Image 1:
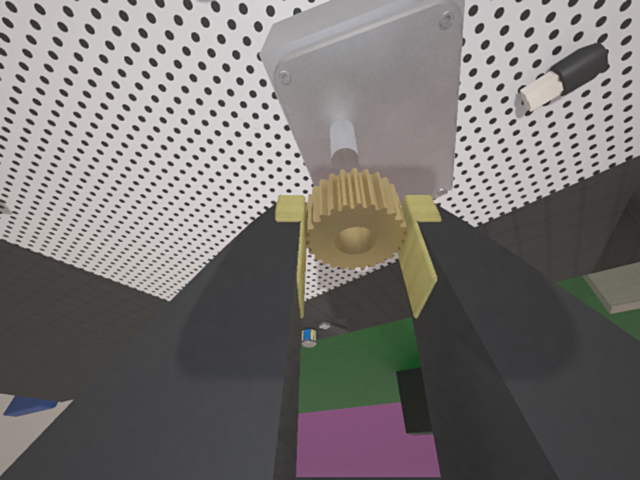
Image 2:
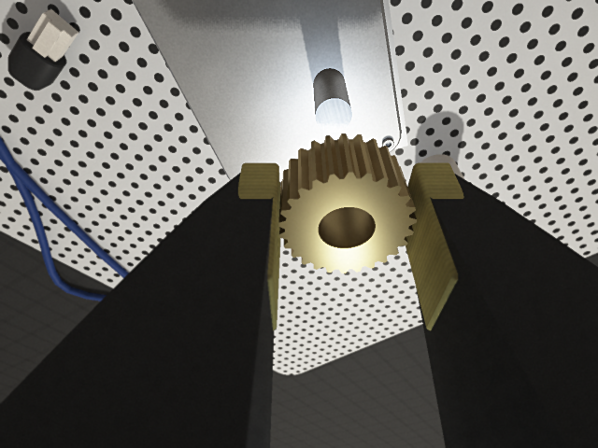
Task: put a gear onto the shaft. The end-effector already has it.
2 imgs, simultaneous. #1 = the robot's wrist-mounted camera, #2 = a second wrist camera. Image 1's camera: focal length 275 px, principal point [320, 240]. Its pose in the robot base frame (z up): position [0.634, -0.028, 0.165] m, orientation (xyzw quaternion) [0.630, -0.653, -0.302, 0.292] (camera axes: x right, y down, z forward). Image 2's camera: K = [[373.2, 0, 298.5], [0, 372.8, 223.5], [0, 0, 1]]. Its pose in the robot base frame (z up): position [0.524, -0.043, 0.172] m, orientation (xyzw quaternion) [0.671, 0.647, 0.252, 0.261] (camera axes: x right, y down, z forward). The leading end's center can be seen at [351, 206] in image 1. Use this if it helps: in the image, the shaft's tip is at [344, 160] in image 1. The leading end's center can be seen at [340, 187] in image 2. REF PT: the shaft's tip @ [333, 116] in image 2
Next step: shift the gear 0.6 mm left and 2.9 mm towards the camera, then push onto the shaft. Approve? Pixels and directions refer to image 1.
Not yet. That move goes the wrong way. Move the gear 0.6 mm left and 2.9 mm away from the camera. Then push it straight on.
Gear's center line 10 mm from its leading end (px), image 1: [354, 230]
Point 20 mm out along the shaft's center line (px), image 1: [348, 194]
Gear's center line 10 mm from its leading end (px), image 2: [344, 216]
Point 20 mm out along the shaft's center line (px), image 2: [339, 154]
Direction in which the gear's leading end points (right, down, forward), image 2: [0.00, -0.68, 0.74]
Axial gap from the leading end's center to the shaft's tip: 29.0 mm
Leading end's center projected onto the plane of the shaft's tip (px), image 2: [332, 125]
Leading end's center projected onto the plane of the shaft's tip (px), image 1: [345, 153]

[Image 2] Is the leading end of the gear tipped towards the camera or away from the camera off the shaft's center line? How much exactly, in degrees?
0 deg
